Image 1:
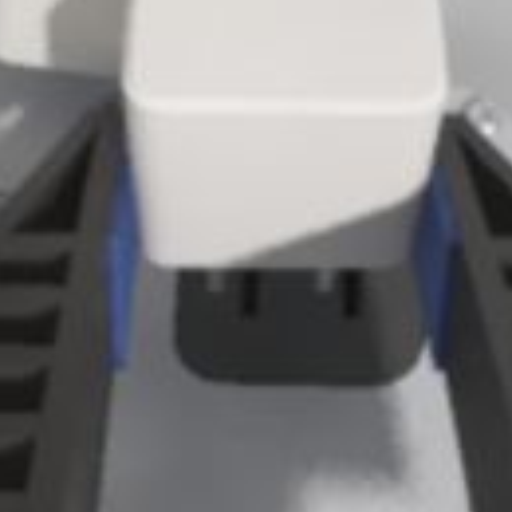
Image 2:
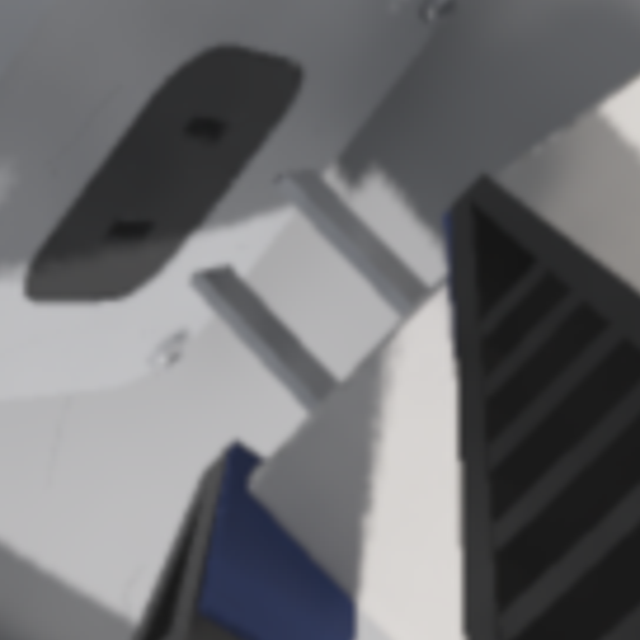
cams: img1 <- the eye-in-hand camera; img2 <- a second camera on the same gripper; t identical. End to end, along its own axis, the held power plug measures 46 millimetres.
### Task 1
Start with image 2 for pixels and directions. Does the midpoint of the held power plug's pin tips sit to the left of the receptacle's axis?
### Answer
no
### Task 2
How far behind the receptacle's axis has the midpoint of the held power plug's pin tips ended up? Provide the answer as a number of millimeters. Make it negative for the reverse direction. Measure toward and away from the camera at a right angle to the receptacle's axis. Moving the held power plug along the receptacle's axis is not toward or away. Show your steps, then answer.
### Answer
Image 2: tip at (248, 223), receptacle at (167, 181)
Image 1: tip at (269, 270), receptacle at (300, 291)
Let g be the gap along the axis, d the offset away from image 2's camera, and s the offset to the right in image 2
s ≈ 2.6 mm
In image 2 it looks 7.9 mm out along the axis: 0.91 g + 0.42 d = 7.9
In image 1 it looks 2.8 mm out along the axis: 0.39 g + 0.83 d + 0.4 s = 2.8
Solving: g = 9.8 mm, d = -2.5 mm
Answer: -2.5
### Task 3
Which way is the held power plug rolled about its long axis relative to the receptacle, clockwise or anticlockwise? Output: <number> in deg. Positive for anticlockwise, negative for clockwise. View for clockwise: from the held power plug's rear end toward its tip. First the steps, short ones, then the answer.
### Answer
Across its tip, its midline runs from (202, 276) to (297, 168)
Matched to the receptacle, that would run from (200, 277) to (298, 168)
So it's rolled about 3° anticlockwise
Answer: 3
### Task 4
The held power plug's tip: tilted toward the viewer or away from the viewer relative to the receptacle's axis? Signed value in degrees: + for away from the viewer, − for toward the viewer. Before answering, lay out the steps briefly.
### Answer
Tip at (248, 223)
20 mm back along its center line: (399, 381)
If it were straight, that would be at (401, 372)
The difference has a component of 7.1 px away from the viewer
At about 2.74 px/mm, that's 7.1 / 2.74 = 2.6 mm
Its rear end leans asin(2.6 / 20) = 7° that way, so its tip points toward the viewer
Answer: -7
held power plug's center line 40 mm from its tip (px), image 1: (282, 57)
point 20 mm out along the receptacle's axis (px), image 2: (309, 323)
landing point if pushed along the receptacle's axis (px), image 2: (178, 153)
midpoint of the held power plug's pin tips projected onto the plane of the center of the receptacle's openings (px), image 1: (273, 302)
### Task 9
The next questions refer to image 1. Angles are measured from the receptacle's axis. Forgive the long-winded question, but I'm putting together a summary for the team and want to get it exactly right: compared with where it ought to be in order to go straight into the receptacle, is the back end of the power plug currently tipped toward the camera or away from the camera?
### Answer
Away
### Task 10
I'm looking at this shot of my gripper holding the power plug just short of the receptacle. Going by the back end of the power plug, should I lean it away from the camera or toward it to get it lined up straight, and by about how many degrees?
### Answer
Toward the camera, 6°
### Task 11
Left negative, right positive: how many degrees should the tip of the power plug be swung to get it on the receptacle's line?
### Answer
5°
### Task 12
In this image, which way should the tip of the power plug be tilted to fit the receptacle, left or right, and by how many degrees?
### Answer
Right, 5 degrees
